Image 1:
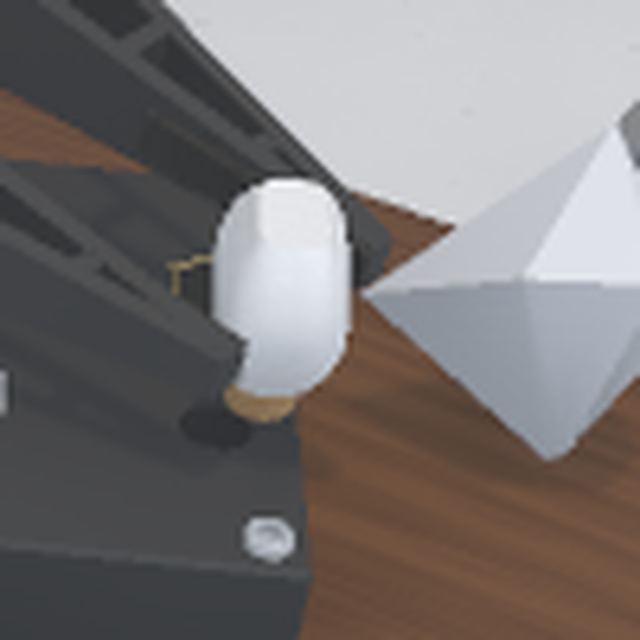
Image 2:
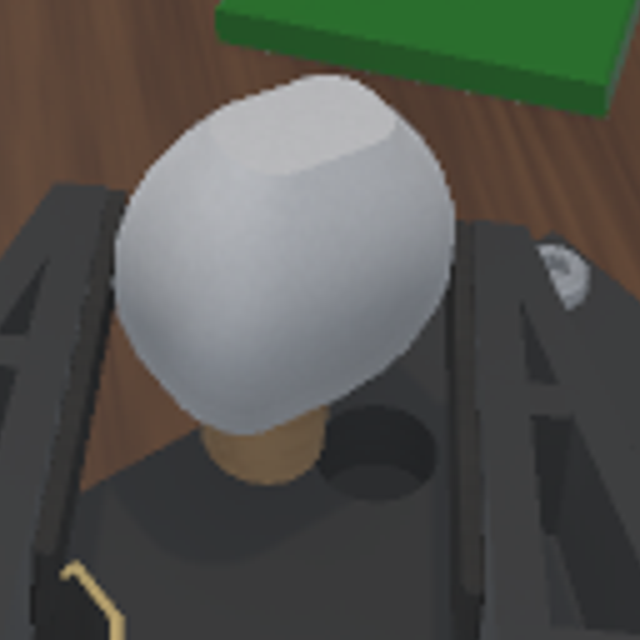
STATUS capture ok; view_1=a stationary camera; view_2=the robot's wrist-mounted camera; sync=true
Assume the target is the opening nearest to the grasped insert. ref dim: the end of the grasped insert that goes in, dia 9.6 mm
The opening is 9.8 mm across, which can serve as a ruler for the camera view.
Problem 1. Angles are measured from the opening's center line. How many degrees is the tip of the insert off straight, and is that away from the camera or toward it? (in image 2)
2°, toward the camera
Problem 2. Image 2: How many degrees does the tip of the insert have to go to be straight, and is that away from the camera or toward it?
2°, away from the camera
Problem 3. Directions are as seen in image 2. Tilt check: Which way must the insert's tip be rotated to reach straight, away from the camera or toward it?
The tip must be rotated 2° away from the camera.
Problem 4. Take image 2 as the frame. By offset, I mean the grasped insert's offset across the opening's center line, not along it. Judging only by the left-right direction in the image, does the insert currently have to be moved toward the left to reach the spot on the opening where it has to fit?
No
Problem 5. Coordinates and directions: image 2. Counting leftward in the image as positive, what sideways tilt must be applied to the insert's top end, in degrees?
7°
